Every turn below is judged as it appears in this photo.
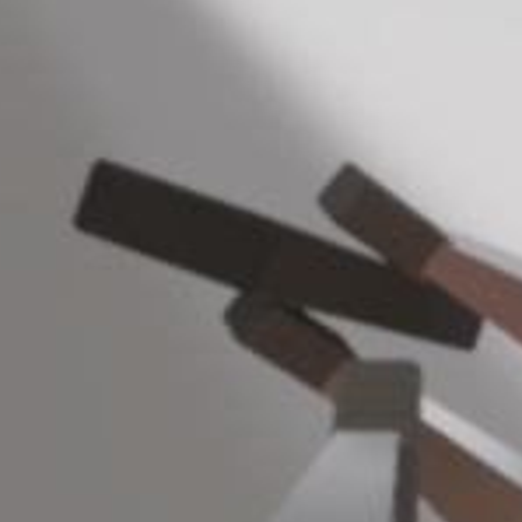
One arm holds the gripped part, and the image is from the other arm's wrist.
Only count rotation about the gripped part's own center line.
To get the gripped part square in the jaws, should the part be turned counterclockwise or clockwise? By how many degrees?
Clockwise, 21°

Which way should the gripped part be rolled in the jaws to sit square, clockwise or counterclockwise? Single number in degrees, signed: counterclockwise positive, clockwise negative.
-21
